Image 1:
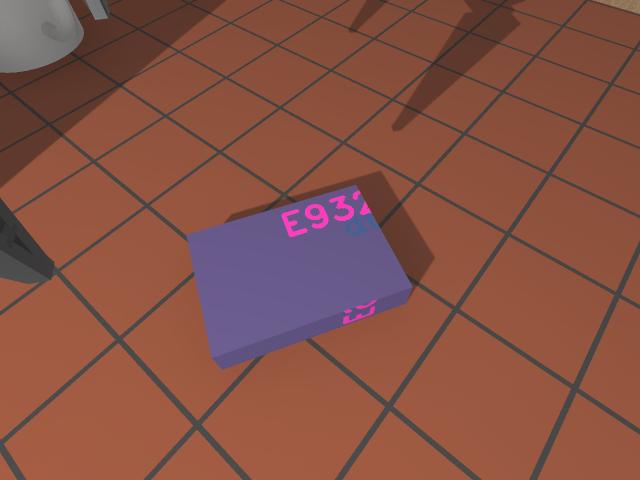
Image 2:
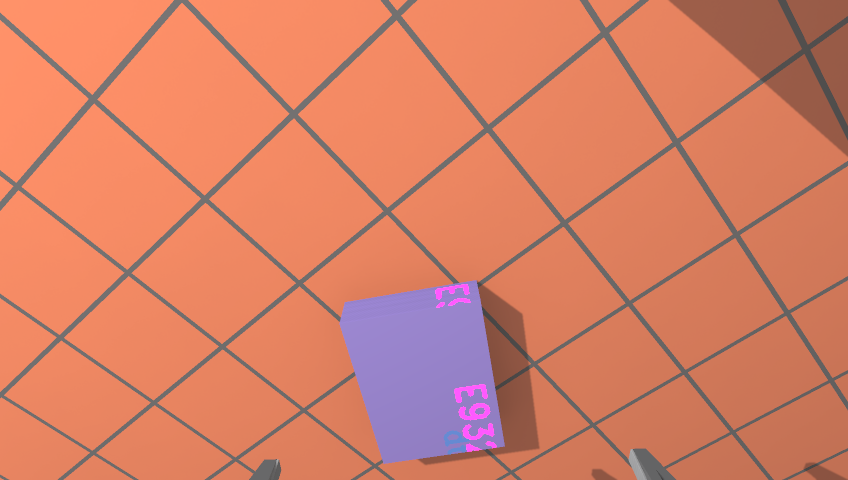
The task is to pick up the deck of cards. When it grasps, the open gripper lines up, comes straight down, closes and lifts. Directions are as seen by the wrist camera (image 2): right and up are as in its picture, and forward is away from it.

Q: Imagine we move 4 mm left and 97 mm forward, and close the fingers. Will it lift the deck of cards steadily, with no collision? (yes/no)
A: yes
